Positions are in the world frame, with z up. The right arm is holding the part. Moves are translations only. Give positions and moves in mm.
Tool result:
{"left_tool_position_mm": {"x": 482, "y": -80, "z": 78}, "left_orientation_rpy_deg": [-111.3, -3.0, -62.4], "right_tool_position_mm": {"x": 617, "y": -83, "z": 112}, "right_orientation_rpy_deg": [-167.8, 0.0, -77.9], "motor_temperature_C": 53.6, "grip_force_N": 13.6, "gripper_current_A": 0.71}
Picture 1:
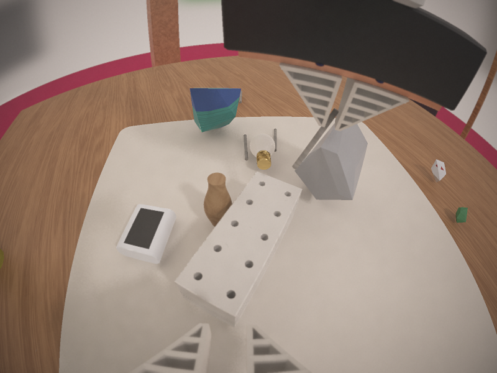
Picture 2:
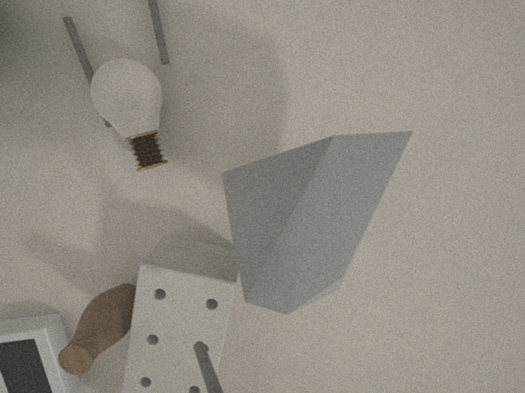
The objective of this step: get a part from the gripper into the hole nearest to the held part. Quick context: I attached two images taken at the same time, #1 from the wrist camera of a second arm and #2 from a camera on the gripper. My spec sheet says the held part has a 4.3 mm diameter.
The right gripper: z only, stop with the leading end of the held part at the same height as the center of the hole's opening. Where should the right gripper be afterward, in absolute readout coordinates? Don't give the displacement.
{"x": 617, "y": -83, "z": 82}
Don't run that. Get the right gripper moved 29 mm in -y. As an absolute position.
{"x": 617, "y": -112, "z": 112}
